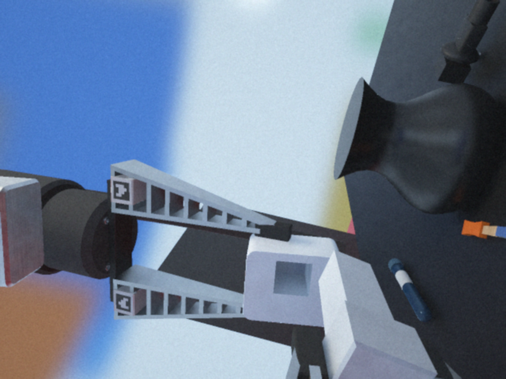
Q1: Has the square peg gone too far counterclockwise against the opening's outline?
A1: No
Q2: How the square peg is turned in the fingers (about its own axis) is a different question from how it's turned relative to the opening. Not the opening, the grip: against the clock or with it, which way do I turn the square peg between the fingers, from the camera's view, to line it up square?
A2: against
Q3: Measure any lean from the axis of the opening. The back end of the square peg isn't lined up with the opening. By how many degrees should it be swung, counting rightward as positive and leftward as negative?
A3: +3°
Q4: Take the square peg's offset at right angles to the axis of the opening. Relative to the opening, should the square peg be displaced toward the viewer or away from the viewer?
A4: Away from the viewer
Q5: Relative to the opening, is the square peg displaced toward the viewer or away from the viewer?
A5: Toward the viewer
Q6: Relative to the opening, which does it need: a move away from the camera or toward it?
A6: away
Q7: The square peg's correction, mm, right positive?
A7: -26.0 mm
